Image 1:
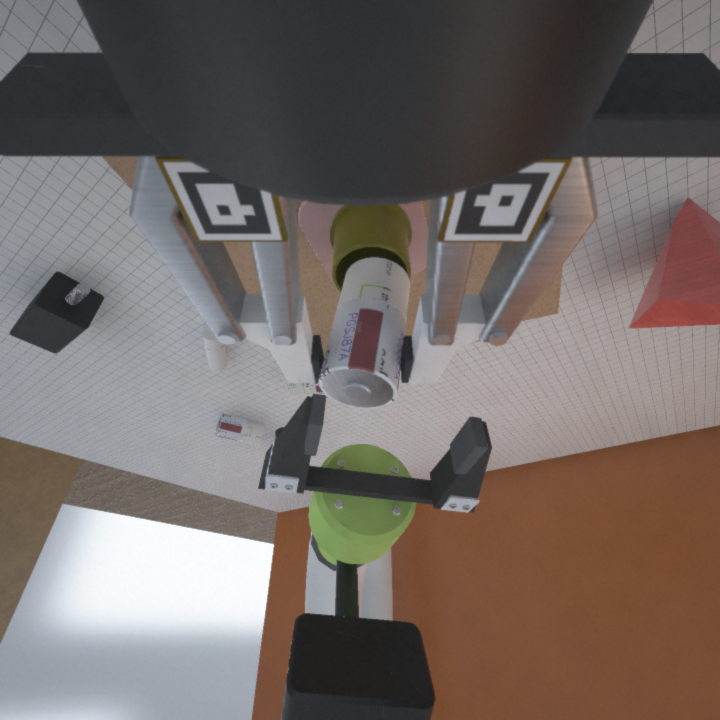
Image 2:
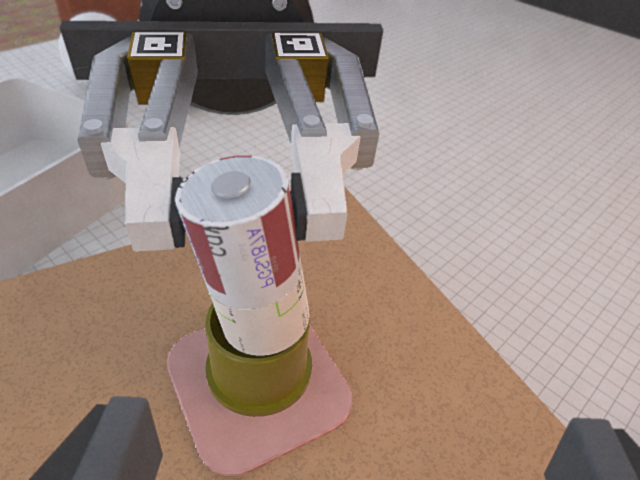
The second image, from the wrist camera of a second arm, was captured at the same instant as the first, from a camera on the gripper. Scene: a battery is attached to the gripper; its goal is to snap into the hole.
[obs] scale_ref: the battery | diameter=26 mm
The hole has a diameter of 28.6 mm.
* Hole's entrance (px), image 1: x=371, y=276
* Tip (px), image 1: x=377, y=282
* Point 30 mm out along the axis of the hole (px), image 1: x=372, y=334
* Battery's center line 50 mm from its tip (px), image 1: x=357, y=389
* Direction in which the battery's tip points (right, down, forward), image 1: [0.15, -0.81, 0.57]
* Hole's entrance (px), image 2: x=257, y=318
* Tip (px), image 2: x=266, y=318
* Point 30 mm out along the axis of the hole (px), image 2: x=255, y=247
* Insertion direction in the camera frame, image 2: [-0.06, 0.73, 0.68]
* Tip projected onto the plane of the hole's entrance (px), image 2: x=266, y=322
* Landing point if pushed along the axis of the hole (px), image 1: x=377, y=279
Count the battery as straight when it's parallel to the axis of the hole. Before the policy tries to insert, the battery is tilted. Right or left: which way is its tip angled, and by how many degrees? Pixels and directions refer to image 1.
Right, 8.5 degrees
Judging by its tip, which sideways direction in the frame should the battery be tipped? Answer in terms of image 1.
Left
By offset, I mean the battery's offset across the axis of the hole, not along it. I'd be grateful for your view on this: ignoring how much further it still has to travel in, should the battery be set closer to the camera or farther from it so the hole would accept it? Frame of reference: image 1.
closer
